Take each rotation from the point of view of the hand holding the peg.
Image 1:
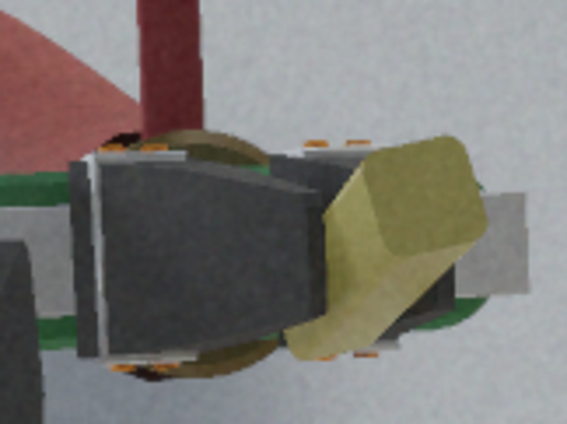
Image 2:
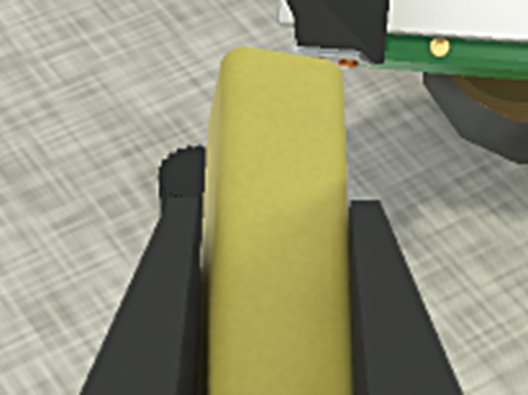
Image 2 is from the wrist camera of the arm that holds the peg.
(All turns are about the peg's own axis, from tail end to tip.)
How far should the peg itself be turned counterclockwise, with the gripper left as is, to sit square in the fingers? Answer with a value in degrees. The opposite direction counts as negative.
11
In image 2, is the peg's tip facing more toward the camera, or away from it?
away
